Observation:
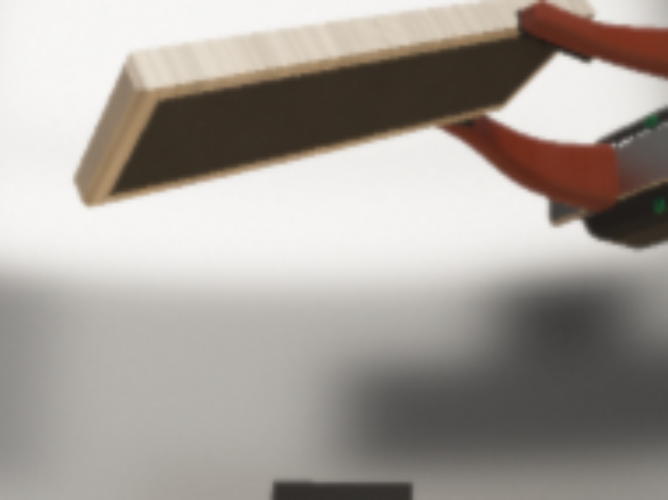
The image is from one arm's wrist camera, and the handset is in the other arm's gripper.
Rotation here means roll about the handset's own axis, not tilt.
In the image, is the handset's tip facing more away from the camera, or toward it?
Toward

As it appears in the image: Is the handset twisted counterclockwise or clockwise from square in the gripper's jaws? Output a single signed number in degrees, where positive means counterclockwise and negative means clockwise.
+13

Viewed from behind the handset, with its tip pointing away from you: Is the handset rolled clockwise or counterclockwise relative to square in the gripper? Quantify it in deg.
Clockwise, 13°

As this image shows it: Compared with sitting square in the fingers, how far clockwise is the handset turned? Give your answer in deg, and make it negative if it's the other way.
-13
